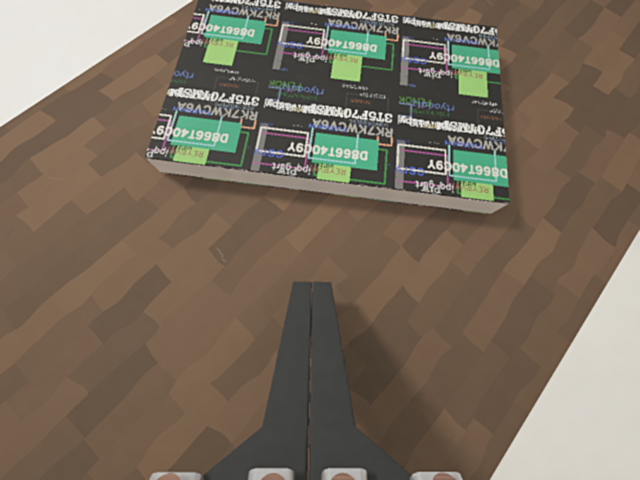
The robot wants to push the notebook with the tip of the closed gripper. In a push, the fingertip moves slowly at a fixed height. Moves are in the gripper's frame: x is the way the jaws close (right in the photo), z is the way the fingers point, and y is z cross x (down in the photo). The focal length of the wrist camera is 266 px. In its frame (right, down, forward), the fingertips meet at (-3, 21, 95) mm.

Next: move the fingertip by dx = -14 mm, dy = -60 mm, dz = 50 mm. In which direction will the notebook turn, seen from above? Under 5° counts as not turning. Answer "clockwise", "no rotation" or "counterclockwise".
clockwise

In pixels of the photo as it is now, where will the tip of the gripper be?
(283, 114)

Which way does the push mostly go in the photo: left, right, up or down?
up
